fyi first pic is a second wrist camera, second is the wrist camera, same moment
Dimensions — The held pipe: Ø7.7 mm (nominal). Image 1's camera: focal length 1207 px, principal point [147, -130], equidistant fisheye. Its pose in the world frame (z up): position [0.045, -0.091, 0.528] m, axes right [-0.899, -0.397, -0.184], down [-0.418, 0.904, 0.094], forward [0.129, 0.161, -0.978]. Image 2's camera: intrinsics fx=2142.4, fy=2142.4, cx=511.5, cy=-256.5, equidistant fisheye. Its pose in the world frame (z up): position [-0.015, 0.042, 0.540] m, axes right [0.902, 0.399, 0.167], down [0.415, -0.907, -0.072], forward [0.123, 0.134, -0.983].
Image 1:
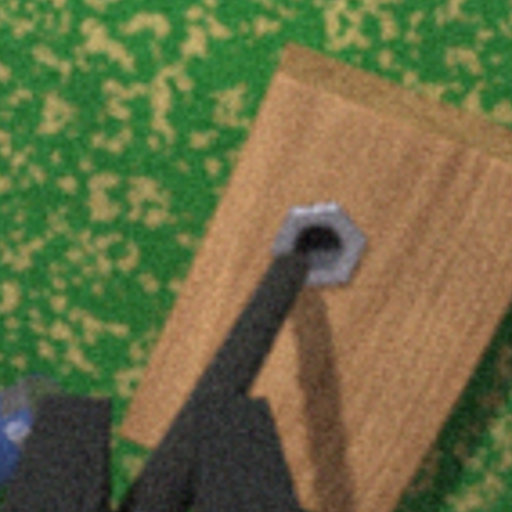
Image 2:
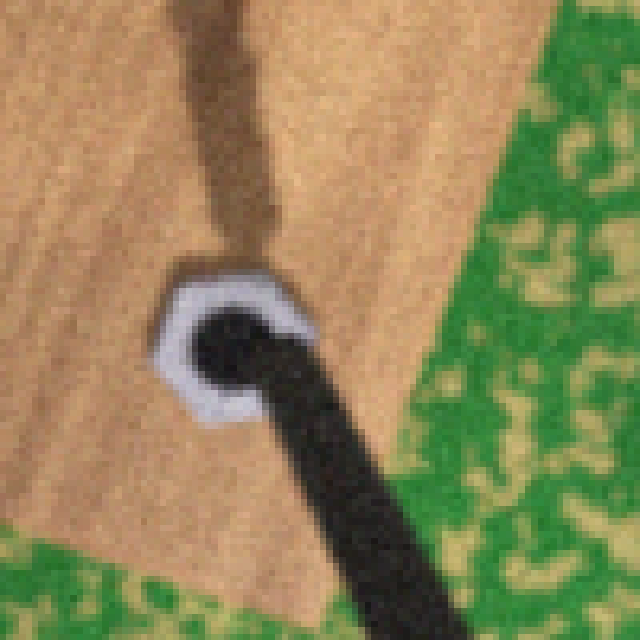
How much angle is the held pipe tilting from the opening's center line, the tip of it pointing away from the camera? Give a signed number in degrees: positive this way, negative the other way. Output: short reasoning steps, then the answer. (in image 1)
If it were straight, the held pipe would be seen about 25° from end-on
It's seen about 20° from end-on
Its tail end leans 25 - 20 = 5° nearer to the camera, so its tip points further from the camera
So: 5

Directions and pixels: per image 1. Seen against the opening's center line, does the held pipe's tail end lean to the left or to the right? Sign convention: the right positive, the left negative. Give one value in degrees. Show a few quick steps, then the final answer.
Tip at [289, 269]
50 mm back along its center line: [236, 365]
If it were straight, that would be at [264, 400]
The difference has a component of 33.5 px to the left
At about 6.6 px/mm, that's 33.5 / 6.6 = 5.1 mm
Its tail end leans asin(5.1 / 50) = 6° that way, so its tip points to the right
So: -6

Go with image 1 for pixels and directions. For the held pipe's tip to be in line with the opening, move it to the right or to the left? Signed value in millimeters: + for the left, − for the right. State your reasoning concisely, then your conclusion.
Tip at [289, 269], opening at [318, 247]
Gap along the axis ≈ 10.4 mm
Pushed straight in, it lands at [293, 248]
Its miss has a component of 24.2 px to the left
Scale that way ≈ 5.05 px/mm
Offset = 24.2 / 5.05 = 4.8 mm
So: -4.8
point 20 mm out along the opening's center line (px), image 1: [312, 290]
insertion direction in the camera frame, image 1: [0.18, -0.09, 0.98]
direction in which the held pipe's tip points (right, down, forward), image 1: [0.27, 0.02, 0.96]
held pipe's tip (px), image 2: [284, 365]
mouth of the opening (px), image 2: [234, 349]
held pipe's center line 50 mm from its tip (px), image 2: [376, 551]
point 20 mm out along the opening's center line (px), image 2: [242, 389]
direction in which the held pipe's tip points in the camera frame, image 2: [-0.25, -0.04, 0.97]
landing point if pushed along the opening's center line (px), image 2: [278, 345]
